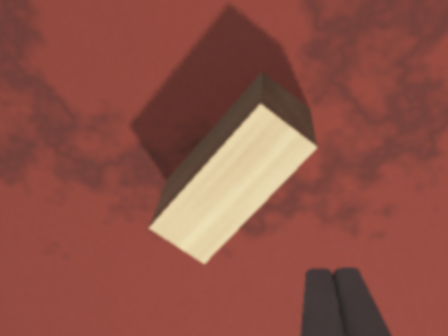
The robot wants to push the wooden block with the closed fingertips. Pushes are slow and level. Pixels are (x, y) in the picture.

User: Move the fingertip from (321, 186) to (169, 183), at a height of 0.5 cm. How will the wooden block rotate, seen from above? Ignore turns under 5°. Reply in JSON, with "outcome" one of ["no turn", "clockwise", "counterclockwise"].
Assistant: {"outcome": "clockwise"}
